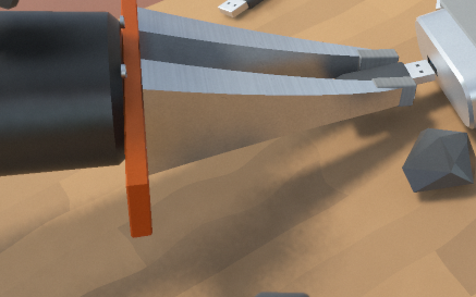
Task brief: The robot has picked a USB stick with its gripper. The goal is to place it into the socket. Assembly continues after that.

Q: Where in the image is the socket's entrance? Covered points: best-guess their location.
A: (432, 65)

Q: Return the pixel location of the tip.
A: (430, 69)

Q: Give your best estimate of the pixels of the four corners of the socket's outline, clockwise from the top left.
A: (426, 54), (436, 69), (437, 77), (428, 62)

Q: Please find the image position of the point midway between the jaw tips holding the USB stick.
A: (403, 76)

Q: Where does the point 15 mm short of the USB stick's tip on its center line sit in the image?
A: (400, 76)

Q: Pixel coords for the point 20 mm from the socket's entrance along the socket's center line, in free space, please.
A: (392, 79)

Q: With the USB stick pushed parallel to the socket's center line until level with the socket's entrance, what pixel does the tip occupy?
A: (433, 68)

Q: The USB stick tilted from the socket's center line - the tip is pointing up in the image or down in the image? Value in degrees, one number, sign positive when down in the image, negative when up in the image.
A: 6

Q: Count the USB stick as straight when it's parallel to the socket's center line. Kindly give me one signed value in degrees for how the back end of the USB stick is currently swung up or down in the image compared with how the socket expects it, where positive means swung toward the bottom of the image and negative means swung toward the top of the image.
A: -6°

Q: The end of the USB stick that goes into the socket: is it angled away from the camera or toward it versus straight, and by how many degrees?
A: Away from the camera, 4°

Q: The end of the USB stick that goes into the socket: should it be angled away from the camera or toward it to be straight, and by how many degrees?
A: Toward the camera, 4°

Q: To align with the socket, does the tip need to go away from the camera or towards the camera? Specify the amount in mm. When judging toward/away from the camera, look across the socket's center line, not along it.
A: Unclear from this view: probably between 1 mm towards and 9 mm away. A closer look or another angle would help.
